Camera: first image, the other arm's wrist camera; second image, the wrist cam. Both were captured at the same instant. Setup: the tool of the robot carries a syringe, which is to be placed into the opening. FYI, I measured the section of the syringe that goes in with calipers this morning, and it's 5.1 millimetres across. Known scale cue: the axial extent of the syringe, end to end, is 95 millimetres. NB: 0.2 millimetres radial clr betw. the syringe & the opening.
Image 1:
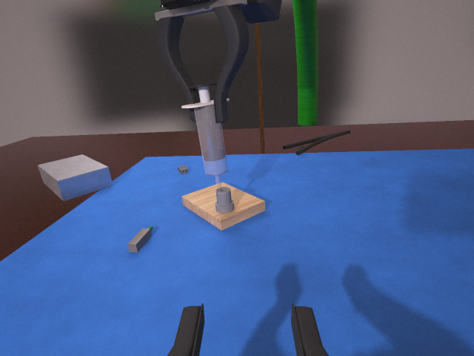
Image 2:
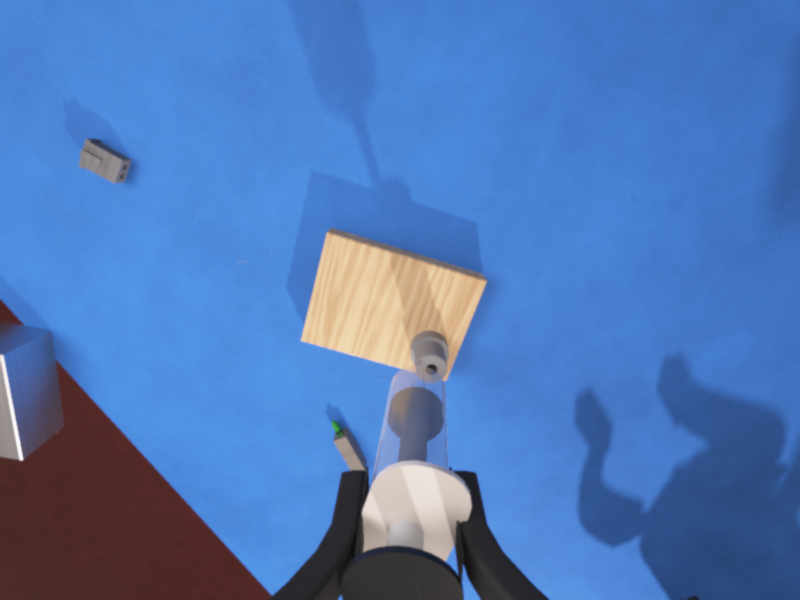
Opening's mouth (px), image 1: (223, 189)
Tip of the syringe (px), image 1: (219, 186)
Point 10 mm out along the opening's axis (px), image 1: (222, 180)
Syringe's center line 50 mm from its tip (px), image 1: (211, 136)
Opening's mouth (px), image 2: (431, 369)
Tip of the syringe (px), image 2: (419, 369)
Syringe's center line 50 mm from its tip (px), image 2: (413, 449)
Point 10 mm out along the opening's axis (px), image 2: (432, 381)
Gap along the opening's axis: 2 mm
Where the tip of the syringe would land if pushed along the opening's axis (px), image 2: (419, 367)
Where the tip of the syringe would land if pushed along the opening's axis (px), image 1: (219, 188)
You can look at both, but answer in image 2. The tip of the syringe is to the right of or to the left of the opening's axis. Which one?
Left
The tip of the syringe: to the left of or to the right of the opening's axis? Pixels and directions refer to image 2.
Left
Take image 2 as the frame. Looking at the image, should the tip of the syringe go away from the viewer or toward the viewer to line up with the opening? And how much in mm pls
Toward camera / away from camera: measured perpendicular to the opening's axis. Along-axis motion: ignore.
Away, 1 mm
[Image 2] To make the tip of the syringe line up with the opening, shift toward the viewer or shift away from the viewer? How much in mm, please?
Away, 1 mm
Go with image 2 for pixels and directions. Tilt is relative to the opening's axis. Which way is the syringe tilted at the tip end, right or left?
Right
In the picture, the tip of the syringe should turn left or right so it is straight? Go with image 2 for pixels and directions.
left
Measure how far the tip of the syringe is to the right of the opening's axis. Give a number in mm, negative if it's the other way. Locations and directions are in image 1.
-3
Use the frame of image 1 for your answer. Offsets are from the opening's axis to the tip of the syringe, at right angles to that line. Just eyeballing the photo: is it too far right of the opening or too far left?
It's too far left.
